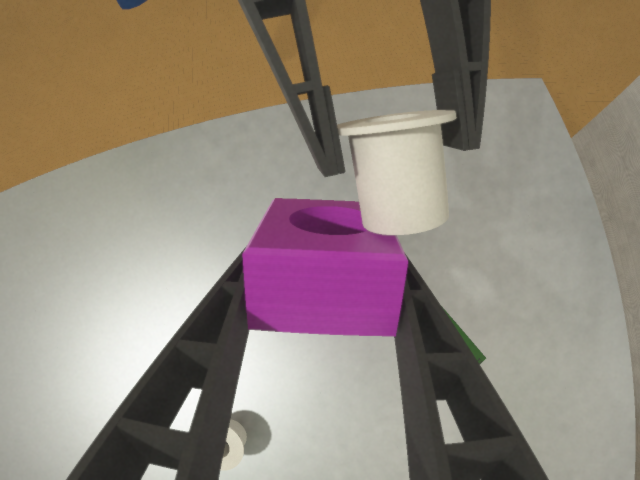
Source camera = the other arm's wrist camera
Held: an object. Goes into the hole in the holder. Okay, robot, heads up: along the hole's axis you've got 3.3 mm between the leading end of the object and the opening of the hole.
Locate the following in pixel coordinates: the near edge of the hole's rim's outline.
(326, 234)

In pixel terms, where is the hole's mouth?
(332, 219)

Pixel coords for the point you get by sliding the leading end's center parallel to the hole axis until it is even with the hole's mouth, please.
(404, 227)

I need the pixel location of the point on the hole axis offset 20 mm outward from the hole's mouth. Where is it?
(335, 161)

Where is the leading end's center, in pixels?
(405, 217)

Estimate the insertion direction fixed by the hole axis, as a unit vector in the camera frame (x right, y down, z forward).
[-0.03, 0.92, 0.38]

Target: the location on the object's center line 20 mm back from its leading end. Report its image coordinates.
(398, 158)

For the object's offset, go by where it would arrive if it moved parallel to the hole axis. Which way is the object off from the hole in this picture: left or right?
right

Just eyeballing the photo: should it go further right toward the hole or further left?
It should go further left.
